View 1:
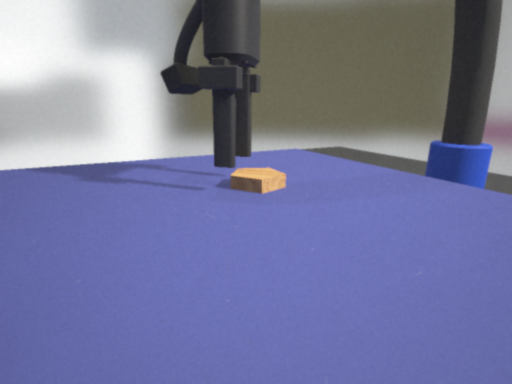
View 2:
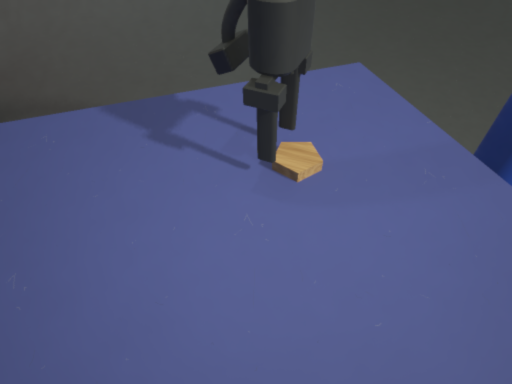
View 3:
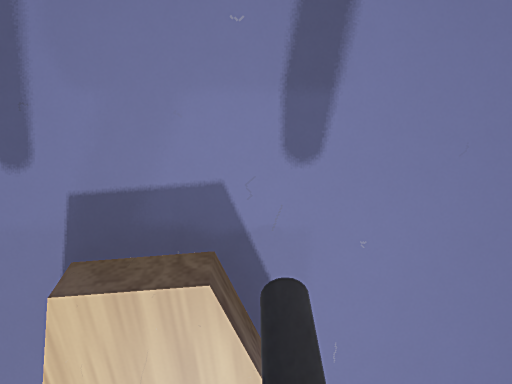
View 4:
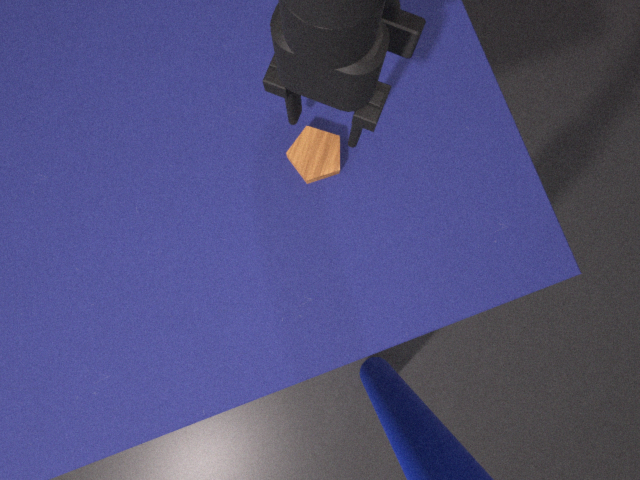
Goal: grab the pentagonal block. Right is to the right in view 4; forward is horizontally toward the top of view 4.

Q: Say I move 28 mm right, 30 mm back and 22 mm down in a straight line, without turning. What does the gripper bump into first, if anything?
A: The pentagonal block
